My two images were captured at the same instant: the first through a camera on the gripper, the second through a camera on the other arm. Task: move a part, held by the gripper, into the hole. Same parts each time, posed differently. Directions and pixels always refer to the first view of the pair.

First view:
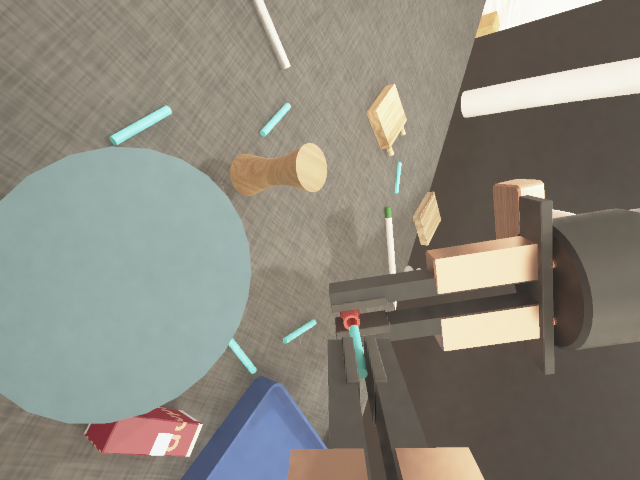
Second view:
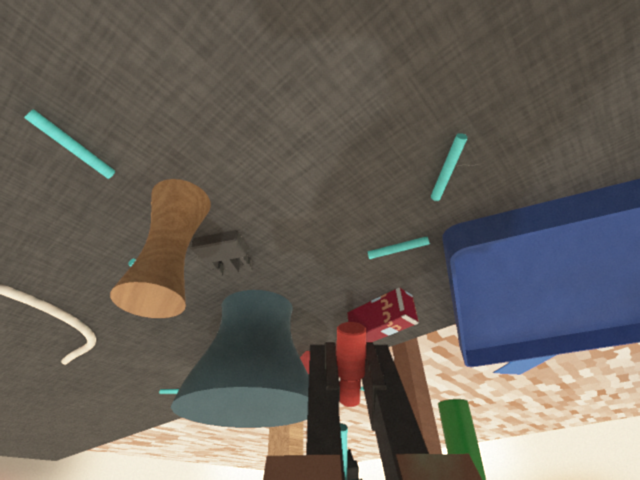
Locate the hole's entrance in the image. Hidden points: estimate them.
(351, 322)
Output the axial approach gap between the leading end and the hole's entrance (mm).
13.1 mm

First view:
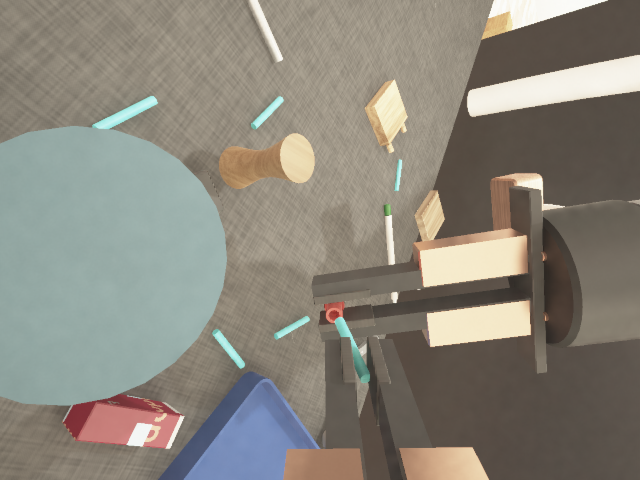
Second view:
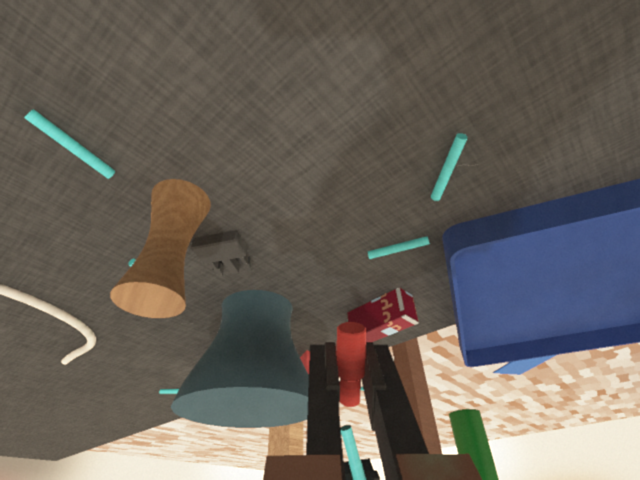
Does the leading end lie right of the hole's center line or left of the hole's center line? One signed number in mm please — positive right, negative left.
+2.6
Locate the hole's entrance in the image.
(334, 315)
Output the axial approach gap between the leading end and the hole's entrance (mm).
11.2 mm

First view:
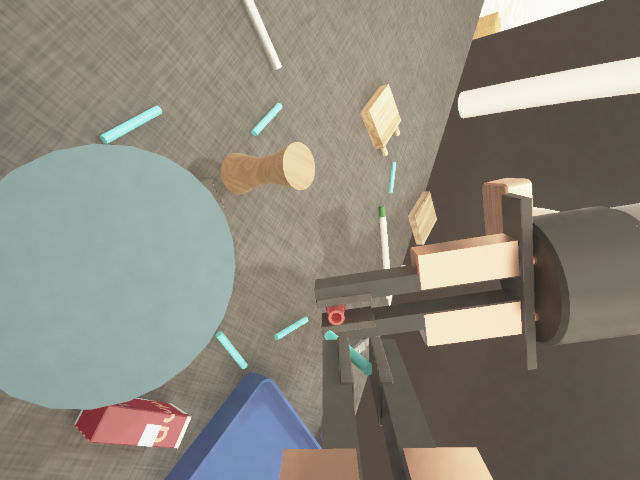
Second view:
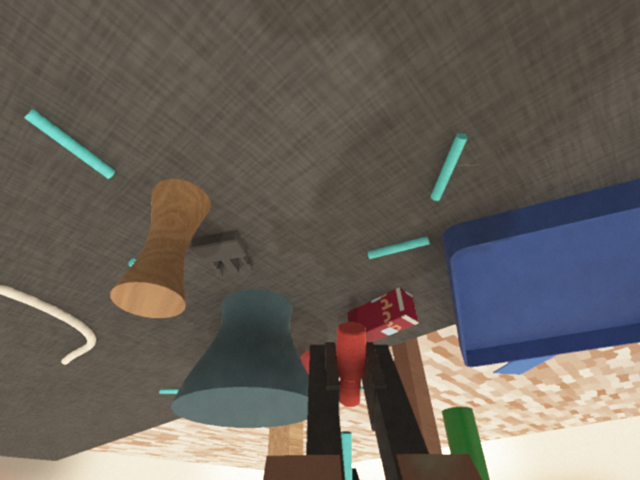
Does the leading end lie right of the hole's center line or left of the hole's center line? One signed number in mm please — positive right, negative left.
-4.6
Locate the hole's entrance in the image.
(336, 317)
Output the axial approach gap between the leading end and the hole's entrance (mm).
20.0 mm

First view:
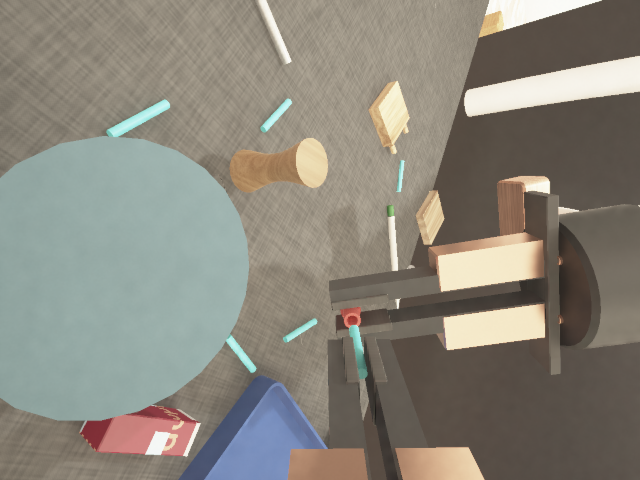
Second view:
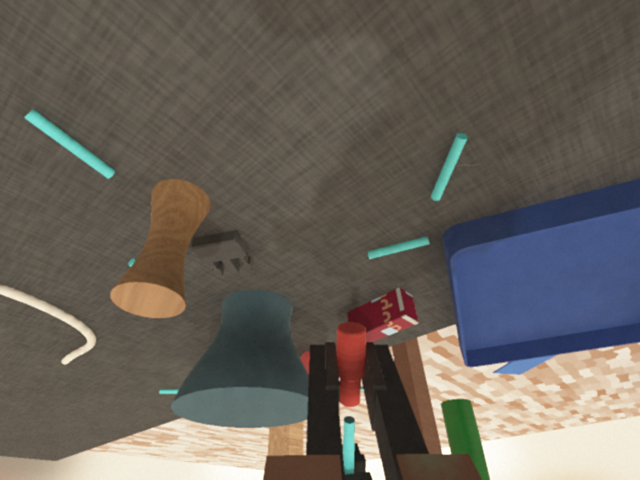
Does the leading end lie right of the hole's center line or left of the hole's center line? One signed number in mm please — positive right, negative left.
0.0
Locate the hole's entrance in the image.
(352, 320)
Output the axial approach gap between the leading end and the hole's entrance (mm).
9.7 mm

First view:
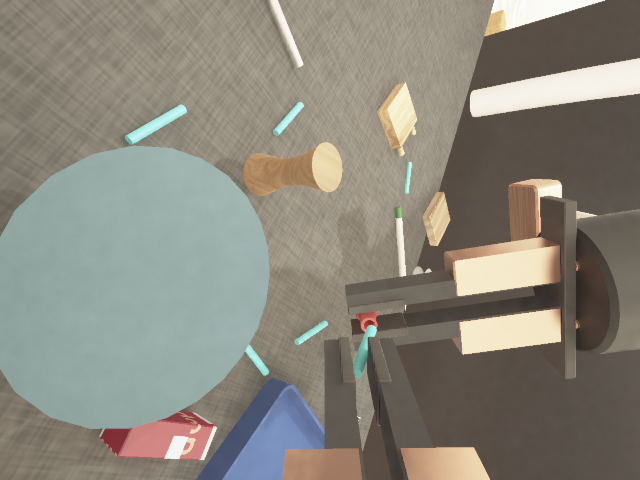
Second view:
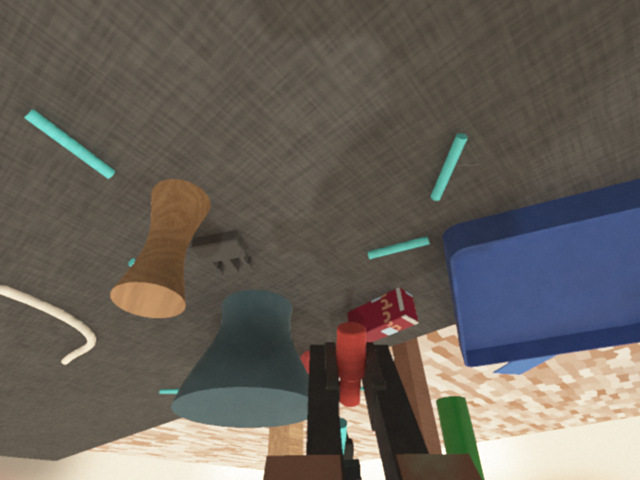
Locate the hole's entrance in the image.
(369, 325)
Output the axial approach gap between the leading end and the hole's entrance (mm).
11.0 mm

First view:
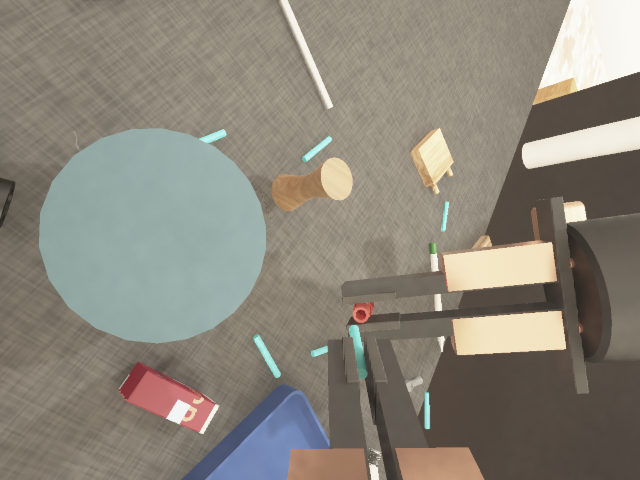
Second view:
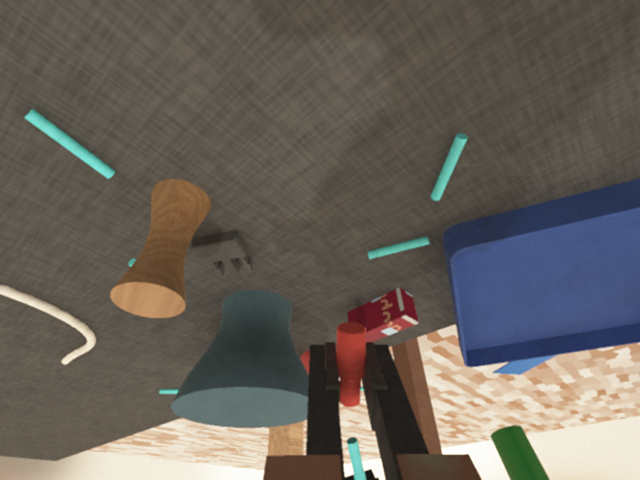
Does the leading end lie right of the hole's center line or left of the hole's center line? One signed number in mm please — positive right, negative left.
-0.8
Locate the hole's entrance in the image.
(360, 315)
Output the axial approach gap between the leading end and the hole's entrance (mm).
21.9 mm
